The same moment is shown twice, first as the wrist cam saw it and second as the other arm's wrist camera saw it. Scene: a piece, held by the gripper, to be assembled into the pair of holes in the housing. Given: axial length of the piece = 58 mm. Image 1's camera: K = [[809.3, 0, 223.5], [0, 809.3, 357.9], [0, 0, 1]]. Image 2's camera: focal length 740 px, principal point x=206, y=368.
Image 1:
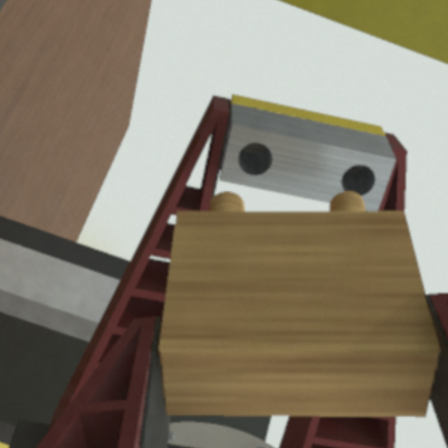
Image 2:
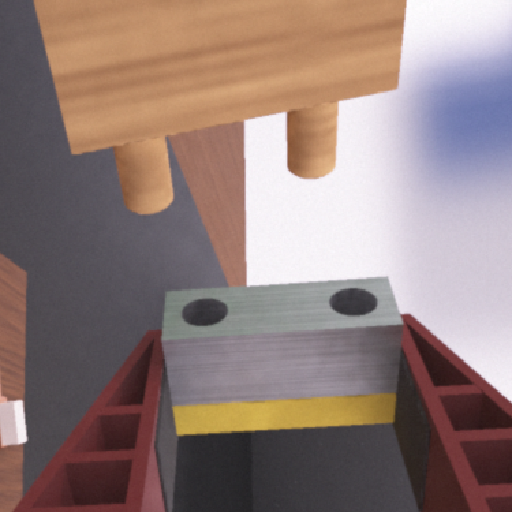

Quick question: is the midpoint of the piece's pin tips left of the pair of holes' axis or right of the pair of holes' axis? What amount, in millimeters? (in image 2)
6.9 mm left
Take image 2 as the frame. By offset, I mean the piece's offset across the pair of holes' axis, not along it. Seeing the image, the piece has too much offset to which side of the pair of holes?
The left
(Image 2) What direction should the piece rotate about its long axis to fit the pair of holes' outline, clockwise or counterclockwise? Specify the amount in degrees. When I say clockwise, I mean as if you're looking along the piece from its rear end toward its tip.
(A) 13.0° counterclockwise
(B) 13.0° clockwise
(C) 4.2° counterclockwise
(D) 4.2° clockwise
B
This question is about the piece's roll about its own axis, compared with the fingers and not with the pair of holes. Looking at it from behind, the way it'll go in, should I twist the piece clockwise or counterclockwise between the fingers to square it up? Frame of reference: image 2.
counterclockwise
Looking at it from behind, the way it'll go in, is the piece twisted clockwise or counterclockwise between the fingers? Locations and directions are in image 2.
clockwise
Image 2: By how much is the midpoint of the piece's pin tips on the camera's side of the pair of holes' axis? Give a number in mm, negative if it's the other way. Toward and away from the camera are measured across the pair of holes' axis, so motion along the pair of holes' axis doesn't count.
-0.3
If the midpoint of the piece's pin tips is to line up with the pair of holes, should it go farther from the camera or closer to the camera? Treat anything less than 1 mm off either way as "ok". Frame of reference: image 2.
ok
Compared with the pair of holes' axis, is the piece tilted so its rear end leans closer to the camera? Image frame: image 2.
Yes
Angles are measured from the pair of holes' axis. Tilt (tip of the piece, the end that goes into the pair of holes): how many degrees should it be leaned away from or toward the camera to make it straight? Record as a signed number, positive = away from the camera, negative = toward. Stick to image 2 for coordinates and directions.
-6.8°
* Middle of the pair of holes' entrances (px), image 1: x=307, y=170
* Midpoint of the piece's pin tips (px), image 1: x=286, y=205
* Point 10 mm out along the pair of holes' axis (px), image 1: x=310, y=186
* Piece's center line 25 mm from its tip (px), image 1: x=290, y=271
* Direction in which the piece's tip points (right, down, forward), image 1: [0.03, -0.67, 0.74]
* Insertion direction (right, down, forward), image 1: [0.00, -0.58, 0.81]
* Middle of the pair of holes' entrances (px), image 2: x=278, y=307
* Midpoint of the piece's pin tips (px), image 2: x=231, y=184
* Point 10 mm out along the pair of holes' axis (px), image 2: x=276, y=259
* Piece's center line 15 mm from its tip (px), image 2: x=224, y=95
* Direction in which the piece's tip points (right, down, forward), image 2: [0.09, 0.68, 0.73]
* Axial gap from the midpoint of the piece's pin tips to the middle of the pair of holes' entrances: 24.2 mm
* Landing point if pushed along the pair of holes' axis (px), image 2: x=240, y=308
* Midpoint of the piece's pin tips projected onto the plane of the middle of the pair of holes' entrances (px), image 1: x=280, y=163
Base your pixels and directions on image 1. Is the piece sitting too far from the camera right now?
No
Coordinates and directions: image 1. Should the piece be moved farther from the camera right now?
Yes
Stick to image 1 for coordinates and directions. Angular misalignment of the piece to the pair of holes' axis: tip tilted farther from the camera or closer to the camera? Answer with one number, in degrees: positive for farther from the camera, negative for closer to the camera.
-6.3
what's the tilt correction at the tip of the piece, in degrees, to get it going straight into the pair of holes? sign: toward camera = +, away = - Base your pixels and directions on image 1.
-6.3°
